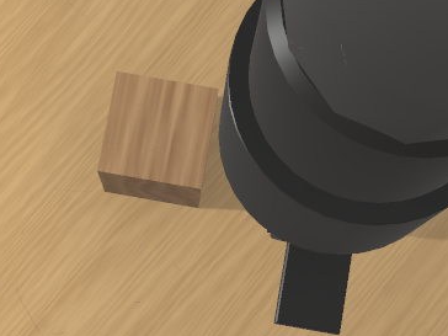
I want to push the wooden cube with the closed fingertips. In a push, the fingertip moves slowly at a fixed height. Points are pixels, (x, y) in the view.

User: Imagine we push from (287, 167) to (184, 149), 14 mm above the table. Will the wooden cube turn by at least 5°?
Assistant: No.
